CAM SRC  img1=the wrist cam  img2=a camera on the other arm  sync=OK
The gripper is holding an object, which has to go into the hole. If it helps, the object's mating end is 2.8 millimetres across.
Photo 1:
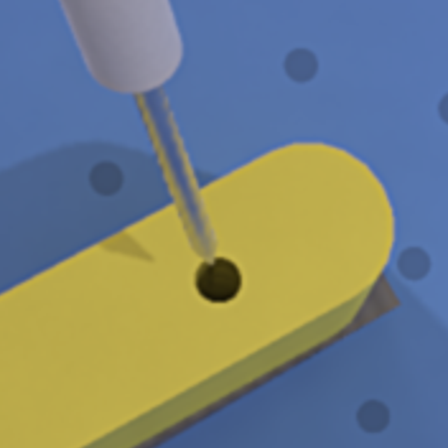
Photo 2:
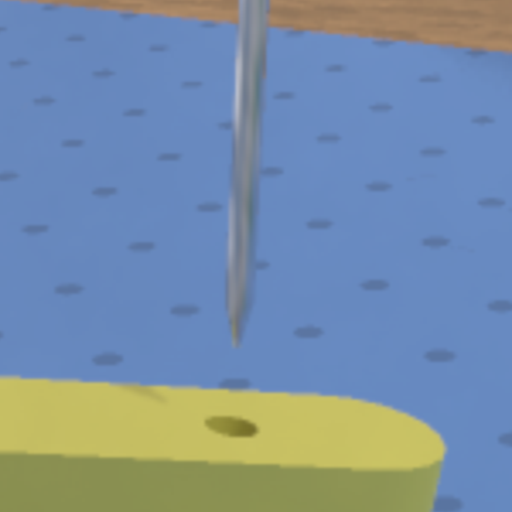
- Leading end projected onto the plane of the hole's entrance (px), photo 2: [224, 423]
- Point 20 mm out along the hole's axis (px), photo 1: [221, 240]
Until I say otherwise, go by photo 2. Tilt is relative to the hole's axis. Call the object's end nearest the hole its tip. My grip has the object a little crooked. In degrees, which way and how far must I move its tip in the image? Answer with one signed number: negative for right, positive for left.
7°
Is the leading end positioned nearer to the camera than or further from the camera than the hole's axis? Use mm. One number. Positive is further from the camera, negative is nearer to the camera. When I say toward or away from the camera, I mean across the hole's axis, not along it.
+0.4
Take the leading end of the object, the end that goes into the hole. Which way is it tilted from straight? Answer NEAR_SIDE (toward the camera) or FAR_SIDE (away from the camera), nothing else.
NEAR_SIDE
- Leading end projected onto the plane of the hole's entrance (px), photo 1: [210, 277]
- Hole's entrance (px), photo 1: [218, 280]
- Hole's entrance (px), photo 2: [231, 426]
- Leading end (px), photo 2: [237, 347]
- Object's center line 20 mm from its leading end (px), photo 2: [247, 132]
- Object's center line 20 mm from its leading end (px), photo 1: [174, 162]
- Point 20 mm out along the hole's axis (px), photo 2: [266, 225]
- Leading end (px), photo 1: [211, 263]
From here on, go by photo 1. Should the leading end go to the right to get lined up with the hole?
Yes
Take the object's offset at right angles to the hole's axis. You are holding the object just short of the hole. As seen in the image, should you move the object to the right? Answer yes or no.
Yes
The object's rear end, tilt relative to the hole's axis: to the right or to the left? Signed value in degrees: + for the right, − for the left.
-11
